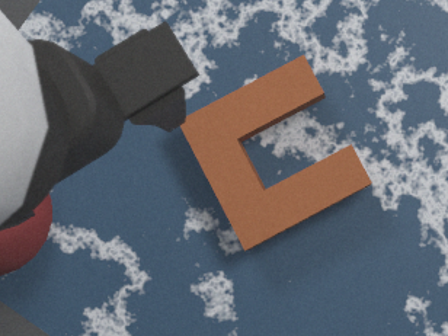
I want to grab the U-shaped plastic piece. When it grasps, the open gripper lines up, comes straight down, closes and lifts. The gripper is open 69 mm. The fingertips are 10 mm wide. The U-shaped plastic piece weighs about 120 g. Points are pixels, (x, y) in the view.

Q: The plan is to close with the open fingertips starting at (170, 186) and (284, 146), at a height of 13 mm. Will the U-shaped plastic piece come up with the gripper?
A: Yes
